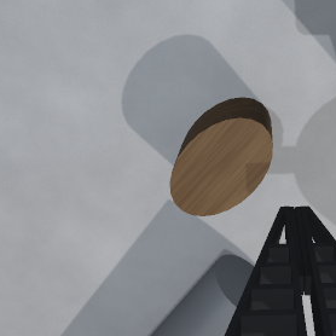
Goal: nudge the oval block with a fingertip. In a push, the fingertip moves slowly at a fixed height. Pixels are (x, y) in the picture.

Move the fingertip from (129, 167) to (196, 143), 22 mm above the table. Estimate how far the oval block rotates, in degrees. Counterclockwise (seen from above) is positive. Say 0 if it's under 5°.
-14
